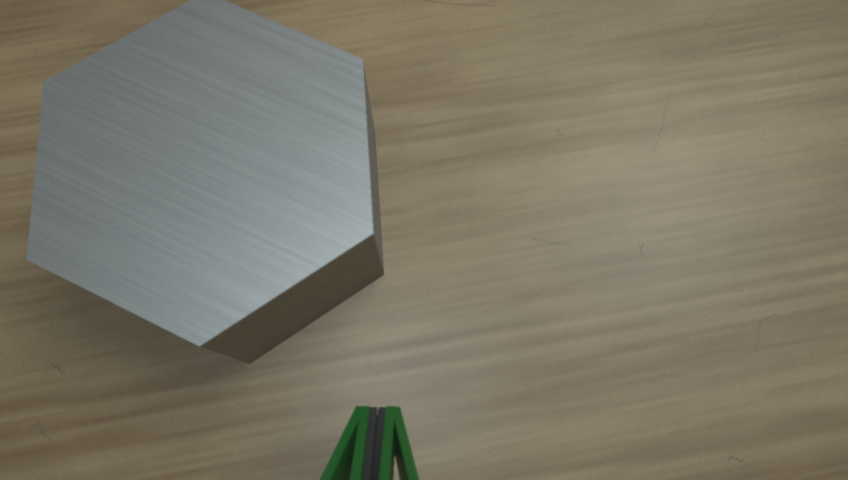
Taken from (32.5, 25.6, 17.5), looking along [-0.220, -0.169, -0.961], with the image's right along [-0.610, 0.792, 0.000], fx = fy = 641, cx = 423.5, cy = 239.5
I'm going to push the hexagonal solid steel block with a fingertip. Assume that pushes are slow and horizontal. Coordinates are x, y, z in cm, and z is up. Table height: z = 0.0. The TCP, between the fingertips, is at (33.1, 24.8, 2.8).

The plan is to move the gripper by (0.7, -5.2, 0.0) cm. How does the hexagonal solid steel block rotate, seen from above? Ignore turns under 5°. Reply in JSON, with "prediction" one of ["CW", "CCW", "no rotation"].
{"prediction": "CW"}

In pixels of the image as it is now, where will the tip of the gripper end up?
(183, 305)

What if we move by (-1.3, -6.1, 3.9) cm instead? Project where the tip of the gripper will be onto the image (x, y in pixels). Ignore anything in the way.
(148, 152)

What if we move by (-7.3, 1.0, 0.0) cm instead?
(596, 201)
